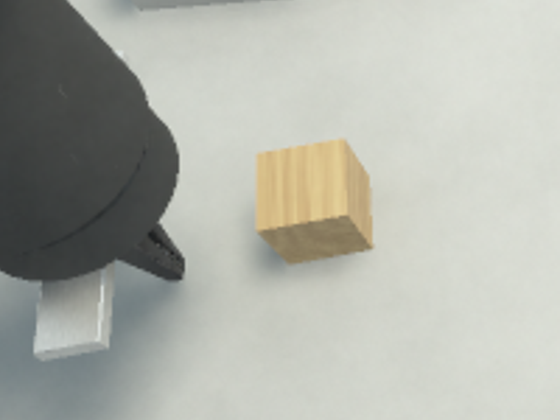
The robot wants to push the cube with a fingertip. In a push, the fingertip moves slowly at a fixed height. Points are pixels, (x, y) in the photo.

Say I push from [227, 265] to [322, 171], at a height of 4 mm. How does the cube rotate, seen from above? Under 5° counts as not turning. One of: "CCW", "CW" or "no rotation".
CW
